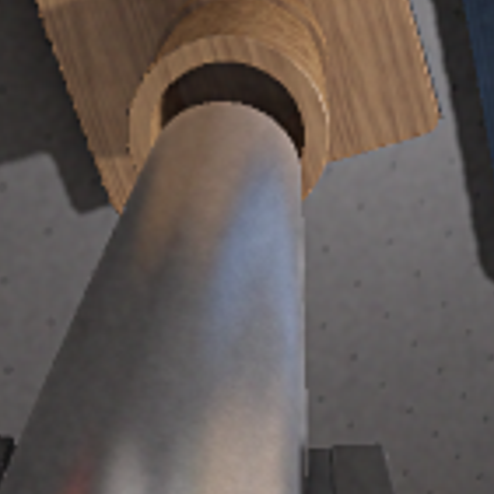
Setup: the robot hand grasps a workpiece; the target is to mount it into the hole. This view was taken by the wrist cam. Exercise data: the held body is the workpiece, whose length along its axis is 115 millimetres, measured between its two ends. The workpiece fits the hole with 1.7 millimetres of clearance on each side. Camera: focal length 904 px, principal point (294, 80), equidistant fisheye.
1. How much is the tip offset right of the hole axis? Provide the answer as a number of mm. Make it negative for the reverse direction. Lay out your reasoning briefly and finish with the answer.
Tip at (224, 172), hole at (226, 136)
Gap along the axis ≈ 18.9 mm
Pushed straight in, it lands at (231, 140)
Its miss has a component of 5.0 px right
Scale that way ≈ 4.96 px/mm
Offset = 5.0 / 4.96 = 1.0 mm
Final answer: 1.0
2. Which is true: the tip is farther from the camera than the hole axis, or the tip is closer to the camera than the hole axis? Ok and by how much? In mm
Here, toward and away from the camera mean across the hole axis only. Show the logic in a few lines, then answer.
Tip at (224, 172), hole at (226, 136)
Gap along the axis ≈ 18.9 mm
Pushed straight in, it lands at (231, 140)
Its miss has a component of 2.4 px farther from the camera
Scale that way ≈ 4.71 px/mm
Offset = 2.4 / 4.71 = 0.5 mm
Final answer: Farther, 0.5 mm
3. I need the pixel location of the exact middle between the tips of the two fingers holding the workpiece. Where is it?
(161, 480)
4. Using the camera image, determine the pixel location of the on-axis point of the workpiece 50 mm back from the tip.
(196, 304)
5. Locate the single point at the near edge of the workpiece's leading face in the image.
(238, 111)
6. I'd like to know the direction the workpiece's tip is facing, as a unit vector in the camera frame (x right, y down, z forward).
[0.00, -0.25, 0.97]
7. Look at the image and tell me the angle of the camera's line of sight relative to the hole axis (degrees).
18°
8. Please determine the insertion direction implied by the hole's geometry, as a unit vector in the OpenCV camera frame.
[0.00, -0.25, 0.97]
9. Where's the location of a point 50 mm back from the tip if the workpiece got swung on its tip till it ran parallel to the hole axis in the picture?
(196, 304)
